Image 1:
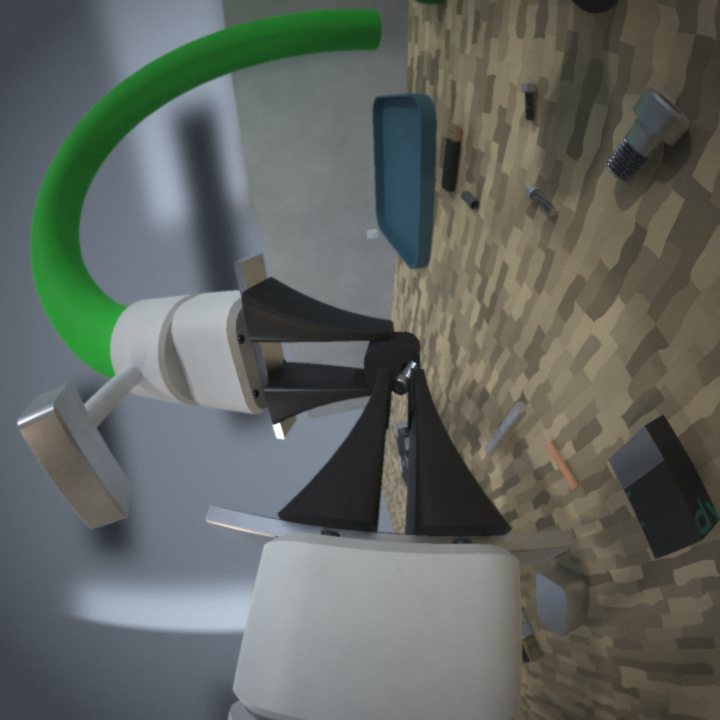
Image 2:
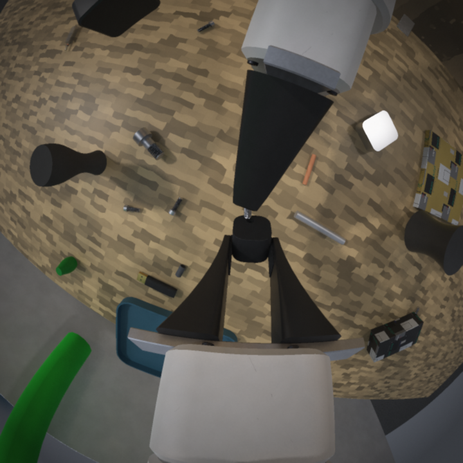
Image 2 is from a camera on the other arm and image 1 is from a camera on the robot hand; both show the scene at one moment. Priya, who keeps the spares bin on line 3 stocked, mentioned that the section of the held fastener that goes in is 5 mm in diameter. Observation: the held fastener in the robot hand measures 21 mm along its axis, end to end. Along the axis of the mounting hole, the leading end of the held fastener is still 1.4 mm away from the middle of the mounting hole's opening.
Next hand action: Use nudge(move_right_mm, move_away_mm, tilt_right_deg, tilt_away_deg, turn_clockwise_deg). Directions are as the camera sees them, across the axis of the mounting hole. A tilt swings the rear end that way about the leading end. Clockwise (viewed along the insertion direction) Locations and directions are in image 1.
nudge(-2.9, 2.1, 15, 1, 0)
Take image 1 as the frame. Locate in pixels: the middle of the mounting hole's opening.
(406, 368)
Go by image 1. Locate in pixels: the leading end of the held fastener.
(412, 366)
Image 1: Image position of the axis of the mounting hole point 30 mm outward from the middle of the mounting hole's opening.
(403, 405)
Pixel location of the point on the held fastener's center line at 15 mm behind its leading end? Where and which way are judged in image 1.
(403, 381)
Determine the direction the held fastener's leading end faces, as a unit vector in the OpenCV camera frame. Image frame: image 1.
[0.40, -0.42, 0.81]
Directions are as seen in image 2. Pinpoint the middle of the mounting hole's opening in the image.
(250, 220)
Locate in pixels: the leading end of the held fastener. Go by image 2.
(247, 216)
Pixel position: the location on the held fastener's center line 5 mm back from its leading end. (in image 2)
(247, 210)
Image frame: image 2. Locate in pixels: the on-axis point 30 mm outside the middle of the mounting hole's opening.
(253, 178)
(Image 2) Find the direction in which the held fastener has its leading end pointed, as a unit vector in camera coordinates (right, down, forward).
[0.05, 0.62, 0.78]
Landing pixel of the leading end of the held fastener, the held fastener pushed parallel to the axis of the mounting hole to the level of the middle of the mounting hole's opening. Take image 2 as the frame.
(247, 217)
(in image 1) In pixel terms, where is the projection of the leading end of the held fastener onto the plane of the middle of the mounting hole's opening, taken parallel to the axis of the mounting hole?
(412, 364)
